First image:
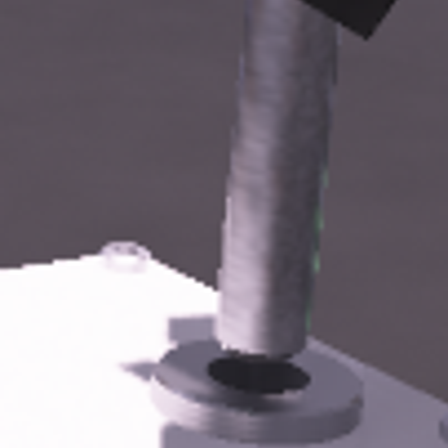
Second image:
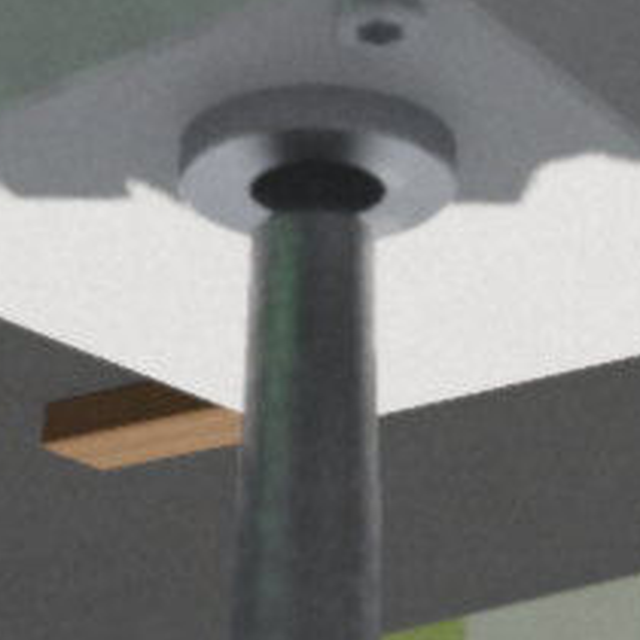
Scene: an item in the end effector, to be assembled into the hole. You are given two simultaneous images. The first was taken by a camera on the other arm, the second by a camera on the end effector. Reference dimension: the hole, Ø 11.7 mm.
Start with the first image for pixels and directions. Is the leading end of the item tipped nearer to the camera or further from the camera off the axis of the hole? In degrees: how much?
0°
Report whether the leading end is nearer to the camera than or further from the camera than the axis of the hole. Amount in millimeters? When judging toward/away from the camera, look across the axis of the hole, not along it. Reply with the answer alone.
0.3 mm further
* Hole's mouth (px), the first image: (258, 374)
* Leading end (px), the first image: (259, 352)
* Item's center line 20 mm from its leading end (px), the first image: (277, 179)
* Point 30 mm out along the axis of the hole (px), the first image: (284, 113)
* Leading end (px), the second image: (313, 219)
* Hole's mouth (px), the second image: (317, 191)
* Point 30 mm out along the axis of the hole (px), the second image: (311, 593)
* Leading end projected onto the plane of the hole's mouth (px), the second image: (313, 191)
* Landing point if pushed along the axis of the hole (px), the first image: (257, 373)
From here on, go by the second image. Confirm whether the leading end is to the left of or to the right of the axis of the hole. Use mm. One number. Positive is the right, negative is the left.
-0.3
